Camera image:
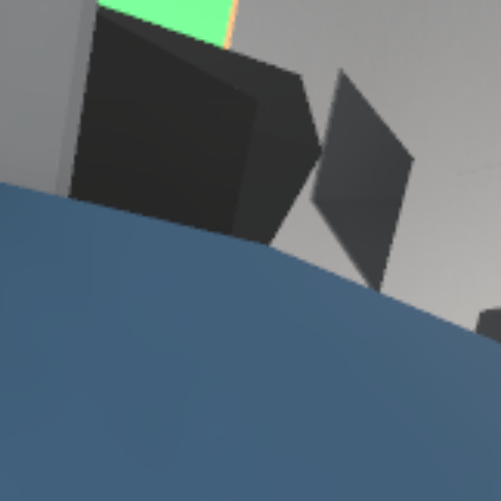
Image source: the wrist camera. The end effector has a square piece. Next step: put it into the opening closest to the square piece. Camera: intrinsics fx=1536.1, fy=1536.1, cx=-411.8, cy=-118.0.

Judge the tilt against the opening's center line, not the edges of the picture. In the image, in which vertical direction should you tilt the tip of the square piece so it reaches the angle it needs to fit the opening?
Up
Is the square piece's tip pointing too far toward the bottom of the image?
Yes
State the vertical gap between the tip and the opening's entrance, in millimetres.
5.5 mm
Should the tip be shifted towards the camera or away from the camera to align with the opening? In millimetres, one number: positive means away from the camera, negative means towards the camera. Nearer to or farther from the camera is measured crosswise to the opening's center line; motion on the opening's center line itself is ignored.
-0.8
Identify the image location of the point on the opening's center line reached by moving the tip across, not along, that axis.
x=283, y=179
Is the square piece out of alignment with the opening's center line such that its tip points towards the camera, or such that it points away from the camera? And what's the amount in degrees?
towards, 4°
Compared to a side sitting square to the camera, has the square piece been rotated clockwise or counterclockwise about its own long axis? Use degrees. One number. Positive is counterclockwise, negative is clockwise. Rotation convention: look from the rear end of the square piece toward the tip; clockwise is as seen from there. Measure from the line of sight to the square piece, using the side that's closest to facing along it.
-28
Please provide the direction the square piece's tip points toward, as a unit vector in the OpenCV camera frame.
[0.93, 0.33, -0.15]
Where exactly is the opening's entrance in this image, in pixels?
x=358, y=180
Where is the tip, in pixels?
x=277, y=172
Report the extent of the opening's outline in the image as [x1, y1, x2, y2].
[310, 69, 412, 297]
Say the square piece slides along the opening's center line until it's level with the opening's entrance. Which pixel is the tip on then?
x=352, y=172
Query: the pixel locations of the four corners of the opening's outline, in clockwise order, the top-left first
x=340, y=69, x=412, y=159, x=377, y=297, x=310, y=199
